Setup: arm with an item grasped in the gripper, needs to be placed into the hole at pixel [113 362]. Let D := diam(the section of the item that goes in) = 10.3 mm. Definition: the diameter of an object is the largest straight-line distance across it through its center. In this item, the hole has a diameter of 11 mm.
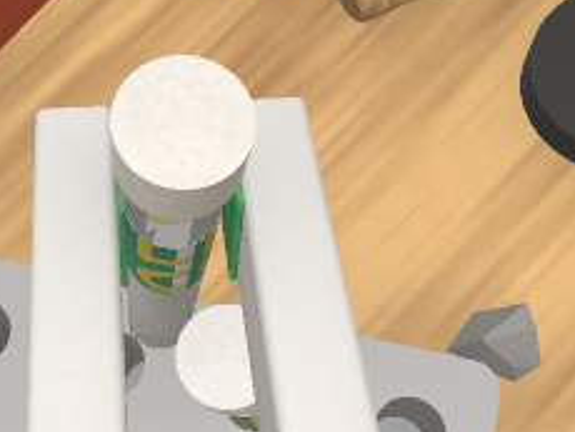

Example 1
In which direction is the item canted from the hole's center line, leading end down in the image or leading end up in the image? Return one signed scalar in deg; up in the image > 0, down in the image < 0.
-1
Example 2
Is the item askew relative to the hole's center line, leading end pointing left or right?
left
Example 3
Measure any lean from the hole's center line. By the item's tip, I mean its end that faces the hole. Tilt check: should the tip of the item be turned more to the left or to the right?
right
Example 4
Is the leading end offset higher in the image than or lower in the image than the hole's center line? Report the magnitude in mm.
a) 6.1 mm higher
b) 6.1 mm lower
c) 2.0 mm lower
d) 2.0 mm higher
a
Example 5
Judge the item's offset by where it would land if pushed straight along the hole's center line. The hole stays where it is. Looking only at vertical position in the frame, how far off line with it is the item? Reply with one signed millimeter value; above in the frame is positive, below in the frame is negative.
+6.1 mm
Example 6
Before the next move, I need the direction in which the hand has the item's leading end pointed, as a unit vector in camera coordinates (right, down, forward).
[-0.01, 0.38, 0.92]
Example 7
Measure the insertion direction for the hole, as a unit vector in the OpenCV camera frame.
[0.18, 0.36, 0.92]
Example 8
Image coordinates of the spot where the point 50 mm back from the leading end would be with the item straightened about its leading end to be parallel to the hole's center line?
(89, 242)
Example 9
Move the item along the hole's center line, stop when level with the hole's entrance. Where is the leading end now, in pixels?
(164, 324)
